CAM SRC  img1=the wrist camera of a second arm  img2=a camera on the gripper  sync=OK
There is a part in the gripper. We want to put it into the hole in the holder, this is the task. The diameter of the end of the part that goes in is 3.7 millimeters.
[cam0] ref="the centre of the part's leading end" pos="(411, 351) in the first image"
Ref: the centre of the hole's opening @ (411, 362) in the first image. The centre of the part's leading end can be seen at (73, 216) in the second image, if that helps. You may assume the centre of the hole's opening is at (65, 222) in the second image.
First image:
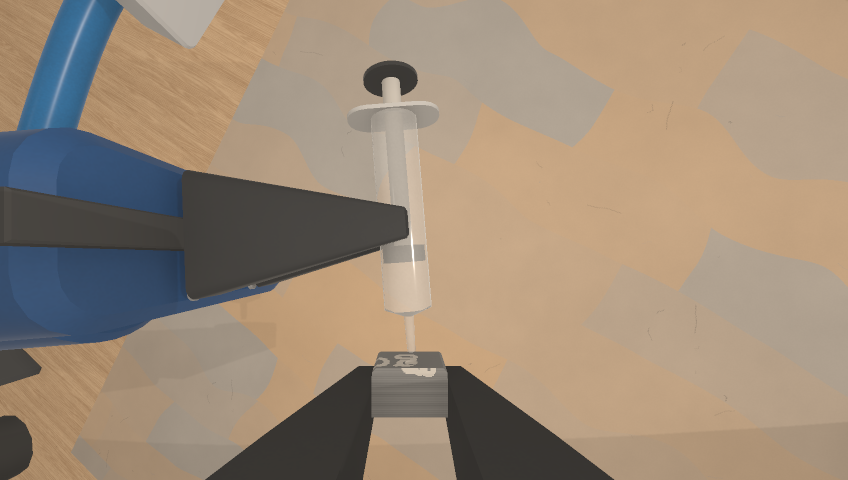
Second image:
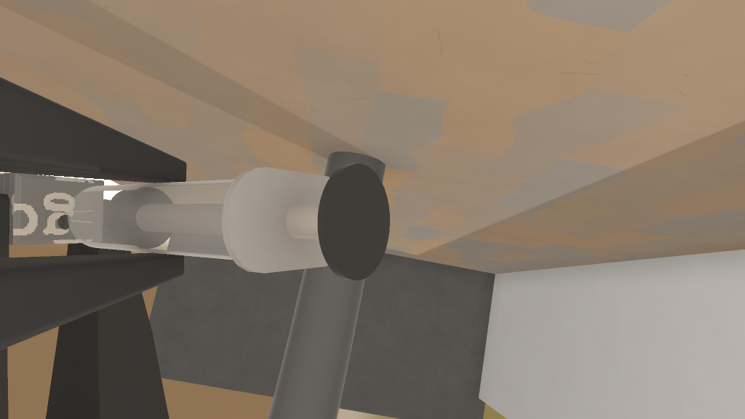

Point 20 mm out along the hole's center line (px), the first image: (411, 307)
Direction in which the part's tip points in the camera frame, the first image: [0.08, 1.00, -0.05]
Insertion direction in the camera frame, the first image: [0.00, 1.00, -0.05]
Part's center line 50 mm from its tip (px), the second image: (174, 218)
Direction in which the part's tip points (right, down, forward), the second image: [-0.84, -0.01, 0.54]
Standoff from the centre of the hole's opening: 0.4 cm
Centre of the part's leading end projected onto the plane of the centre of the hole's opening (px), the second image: (66, 216)
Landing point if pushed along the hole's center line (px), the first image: (411, 360)
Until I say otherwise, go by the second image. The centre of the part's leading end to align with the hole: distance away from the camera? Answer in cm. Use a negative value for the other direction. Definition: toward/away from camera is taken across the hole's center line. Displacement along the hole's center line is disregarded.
0.0
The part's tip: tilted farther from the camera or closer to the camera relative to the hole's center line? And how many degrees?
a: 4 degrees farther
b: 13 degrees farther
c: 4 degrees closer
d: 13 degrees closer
a
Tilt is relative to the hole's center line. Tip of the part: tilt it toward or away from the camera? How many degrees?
Toward, 4°
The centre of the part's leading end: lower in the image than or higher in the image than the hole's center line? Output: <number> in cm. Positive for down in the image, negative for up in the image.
-0.2
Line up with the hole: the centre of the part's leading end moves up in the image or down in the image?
Down
